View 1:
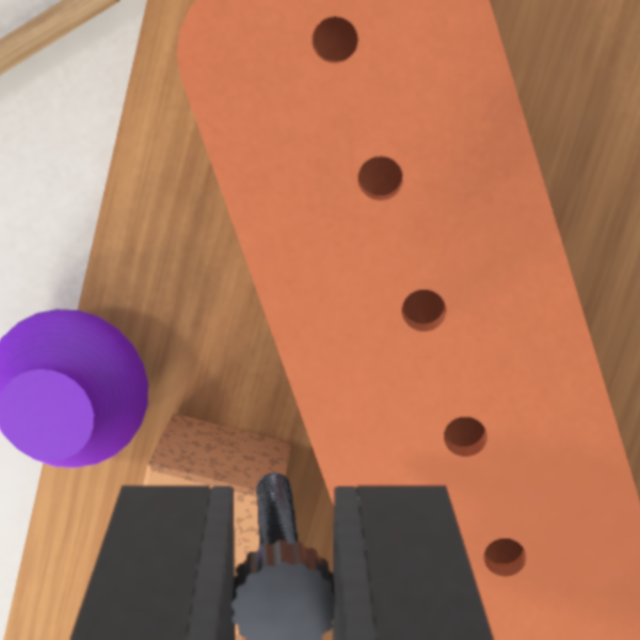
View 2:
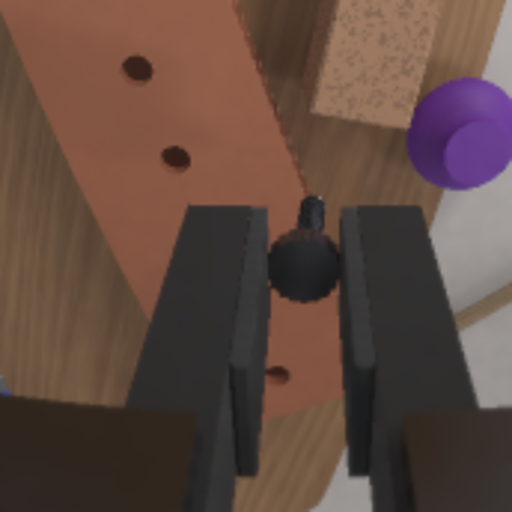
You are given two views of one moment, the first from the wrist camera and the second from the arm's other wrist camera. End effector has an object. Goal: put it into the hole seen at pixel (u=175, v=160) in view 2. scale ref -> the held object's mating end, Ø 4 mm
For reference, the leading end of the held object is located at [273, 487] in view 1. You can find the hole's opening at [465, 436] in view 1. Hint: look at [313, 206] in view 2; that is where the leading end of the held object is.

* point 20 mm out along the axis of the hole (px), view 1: [479, 518]
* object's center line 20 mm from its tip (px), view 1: [284, 604]
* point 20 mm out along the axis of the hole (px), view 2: [165, 215]
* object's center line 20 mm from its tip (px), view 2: [303, 270]
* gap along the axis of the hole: 1.7 cm
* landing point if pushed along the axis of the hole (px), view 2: [303, 161]
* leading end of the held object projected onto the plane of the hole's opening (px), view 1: [288, 423]
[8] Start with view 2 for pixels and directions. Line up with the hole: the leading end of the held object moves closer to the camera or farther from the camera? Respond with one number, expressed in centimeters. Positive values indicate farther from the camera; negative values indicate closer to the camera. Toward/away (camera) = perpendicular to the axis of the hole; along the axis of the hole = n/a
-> 0.0
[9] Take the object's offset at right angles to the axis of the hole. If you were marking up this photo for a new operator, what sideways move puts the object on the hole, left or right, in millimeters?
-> Left, 22 mm
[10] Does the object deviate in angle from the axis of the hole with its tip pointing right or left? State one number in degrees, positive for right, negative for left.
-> +9
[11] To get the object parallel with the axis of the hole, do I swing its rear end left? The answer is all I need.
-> no
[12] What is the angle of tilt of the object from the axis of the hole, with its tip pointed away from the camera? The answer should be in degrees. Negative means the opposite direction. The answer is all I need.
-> +3
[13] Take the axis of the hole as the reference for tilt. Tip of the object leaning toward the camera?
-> No
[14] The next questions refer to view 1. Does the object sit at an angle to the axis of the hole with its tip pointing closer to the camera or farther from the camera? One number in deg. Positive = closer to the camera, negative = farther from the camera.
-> +3
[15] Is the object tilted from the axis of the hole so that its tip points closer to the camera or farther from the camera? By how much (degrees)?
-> closer, 3°
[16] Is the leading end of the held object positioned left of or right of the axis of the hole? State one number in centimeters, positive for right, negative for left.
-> -2.2
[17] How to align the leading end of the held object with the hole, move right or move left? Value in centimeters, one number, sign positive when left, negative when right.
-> -2.2
